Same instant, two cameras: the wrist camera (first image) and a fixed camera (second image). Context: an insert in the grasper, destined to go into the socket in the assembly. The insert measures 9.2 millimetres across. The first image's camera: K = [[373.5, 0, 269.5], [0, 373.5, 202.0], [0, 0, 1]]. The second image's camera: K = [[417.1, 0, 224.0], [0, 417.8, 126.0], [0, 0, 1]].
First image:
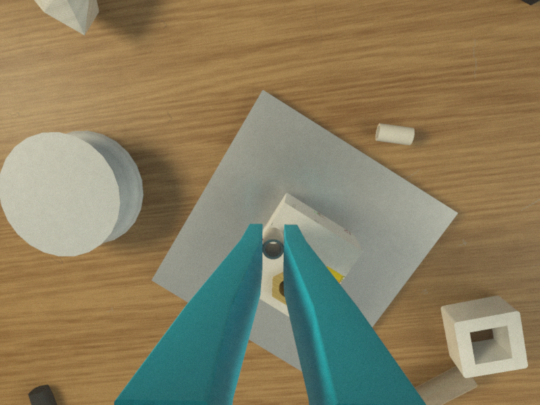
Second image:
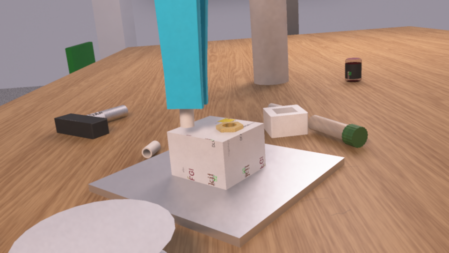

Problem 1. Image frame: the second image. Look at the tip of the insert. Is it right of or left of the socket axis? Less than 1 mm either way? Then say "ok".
Left
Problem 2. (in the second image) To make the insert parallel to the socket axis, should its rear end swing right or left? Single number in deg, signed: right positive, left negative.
-2
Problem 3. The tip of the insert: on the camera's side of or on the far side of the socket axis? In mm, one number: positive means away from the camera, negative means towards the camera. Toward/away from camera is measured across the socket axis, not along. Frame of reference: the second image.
-2.3
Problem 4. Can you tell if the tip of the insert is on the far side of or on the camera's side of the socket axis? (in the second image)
Camera's side
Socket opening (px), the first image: x=288, y=288
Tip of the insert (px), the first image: x=273, y=236
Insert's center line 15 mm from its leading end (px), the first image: x=273, y=247
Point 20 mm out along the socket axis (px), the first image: x=287, y=307
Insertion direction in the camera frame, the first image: [0.08, -0.18, 0.98]
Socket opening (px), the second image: x=229, y=125
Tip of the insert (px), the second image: x=187, y=126
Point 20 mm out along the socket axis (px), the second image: x=227, y=95
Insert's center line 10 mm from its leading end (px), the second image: x=186, y=111
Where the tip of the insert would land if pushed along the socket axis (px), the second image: x=187, y=129
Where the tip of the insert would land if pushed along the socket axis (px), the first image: x=273, y=235
